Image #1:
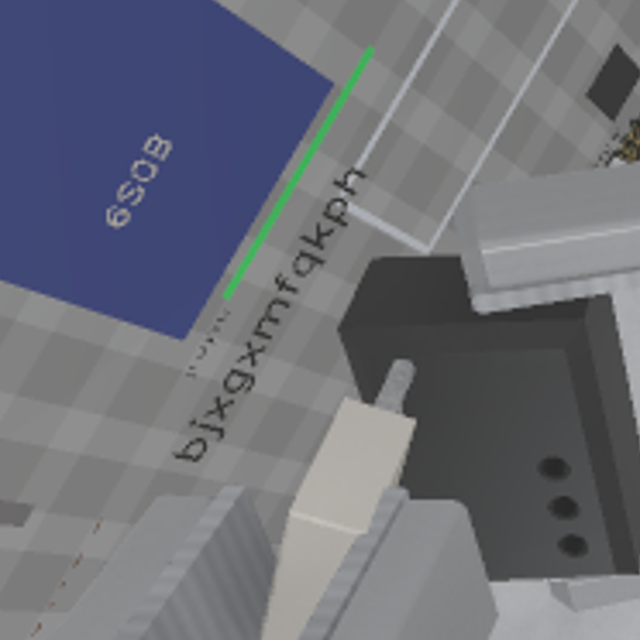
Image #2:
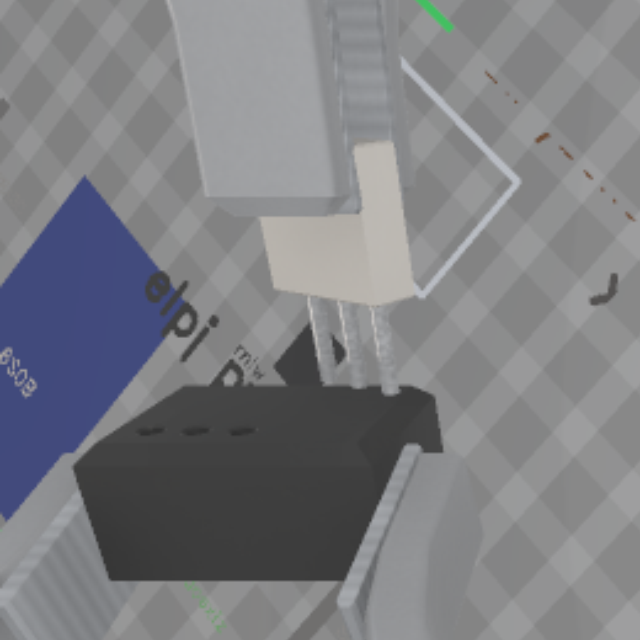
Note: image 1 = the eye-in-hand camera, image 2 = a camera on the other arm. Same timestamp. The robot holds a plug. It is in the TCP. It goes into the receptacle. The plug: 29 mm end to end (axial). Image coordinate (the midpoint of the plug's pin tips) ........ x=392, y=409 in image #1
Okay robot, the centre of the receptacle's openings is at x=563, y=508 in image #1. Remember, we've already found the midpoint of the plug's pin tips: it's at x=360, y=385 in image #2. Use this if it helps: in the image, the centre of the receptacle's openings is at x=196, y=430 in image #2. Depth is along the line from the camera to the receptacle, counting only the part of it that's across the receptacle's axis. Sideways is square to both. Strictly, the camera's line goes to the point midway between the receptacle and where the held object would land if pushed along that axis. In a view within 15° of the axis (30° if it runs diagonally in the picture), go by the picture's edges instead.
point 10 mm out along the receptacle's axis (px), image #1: x=549, y=569
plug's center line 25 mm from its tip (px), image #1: x=322, y=568
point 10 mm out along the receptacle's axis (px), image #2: x=173, y=342
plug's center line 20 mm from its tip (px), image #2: x=331, y=218
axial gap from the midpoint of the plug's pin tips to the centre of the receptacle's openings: 0.5 mm
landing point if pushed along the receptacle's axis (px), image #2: x=360, y=389
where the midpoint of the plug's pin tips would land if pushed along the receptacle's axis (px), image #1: x=393, y=406
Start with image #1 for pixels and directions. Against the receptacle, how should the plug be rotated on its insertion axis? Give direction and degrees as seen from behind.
Anticlockwise 26°
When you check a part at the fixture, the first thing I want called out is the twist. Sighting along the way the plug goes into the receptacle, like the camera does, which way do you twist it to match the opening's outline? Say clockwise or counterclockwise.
counterclockwise
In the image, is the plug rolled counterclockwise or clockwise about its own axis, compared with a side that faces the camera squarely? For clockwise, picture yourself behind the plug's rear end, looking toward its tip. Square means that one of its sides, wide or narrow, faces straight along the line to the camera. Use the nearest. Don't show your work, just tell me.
counterclockwise
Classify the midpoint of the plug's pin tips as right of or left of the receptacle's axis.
left
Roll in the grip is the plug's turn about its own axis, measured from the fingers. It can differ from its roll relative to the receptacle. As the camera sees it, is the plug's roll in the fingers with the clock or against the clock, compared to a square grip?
with the clock
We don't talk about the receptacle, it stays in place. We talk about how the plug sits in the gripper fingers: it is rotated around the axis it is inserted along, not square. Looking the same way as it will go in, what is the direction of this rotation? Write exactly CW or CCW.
CW
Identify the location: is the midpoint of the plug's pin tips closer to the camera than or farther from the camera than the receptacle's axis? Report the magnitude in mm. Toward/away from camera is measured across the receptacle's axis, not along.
closer, 6.1 mm
